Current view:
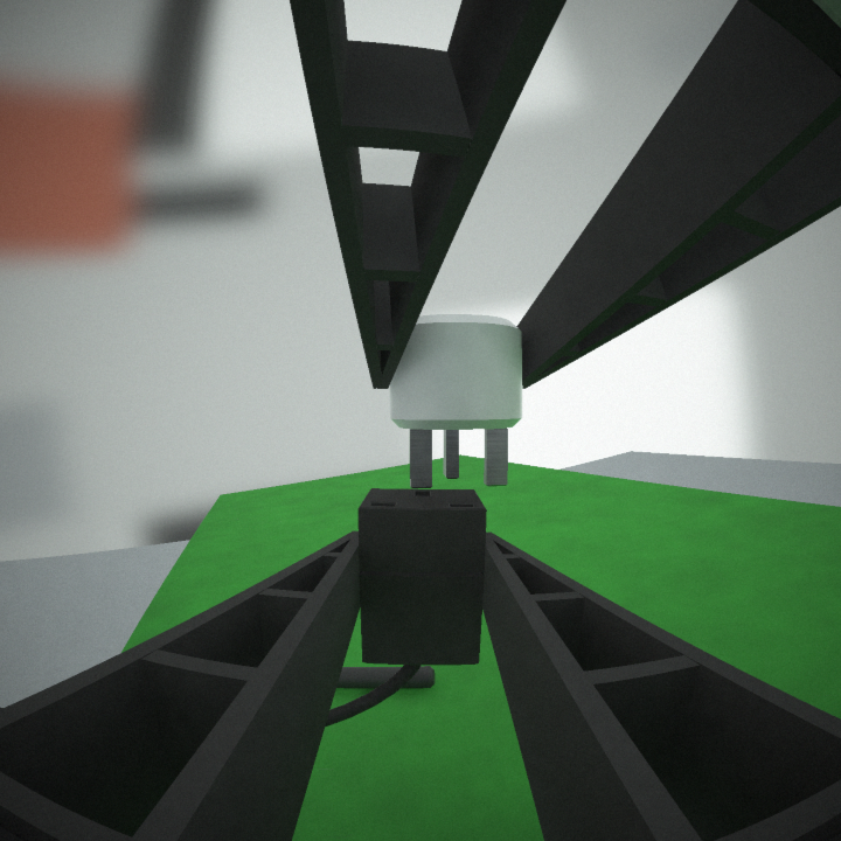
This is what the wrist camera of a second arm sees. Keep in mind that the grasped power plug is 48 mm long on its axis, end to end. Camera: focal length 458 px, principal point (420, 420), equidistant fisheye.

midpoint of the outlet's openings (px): (422, 497)
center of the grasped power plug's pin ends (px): (454, 481)
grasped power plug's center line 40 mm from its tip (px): (453, 351)
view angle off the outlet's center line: 79°
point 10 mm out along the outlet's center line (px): (422, 464)
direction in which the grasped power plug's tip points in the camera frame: [0.01, 1.00, 0.04]
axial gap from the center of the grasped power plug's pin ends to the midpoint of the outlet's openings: 3.8 mm
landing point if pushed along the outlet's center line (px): (453, 493)

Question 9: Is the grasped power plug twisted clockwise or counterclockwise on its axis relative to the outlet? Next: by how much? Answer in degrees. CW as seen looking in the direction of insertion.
counterclockwise, 4°

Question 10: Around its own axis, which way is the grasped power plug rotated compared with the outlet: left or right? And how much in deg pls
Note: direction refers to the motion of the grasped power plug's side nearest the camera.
right, 4°

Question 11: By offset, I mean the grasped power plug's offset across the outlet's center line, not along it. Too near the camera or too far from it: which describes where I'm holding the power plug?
Too far from it.

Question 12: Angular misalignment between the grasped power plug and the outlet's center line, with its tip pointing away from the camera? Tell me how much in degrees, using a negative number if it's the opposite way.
0
